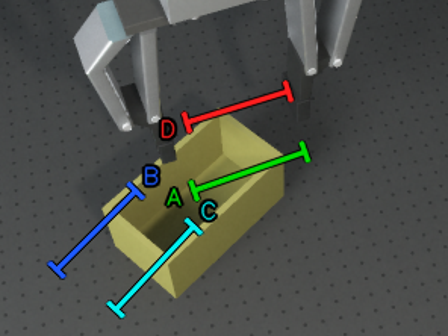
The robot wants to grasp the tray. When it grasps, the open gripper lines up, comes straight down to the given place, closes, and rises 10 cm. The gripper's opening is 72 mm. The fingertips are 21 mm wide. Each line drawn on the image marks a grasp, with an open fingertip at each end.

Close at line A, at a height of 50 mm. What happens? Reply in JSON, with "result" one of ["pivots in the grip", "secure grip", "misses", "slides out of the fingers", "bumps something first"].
{"result": "misses"}
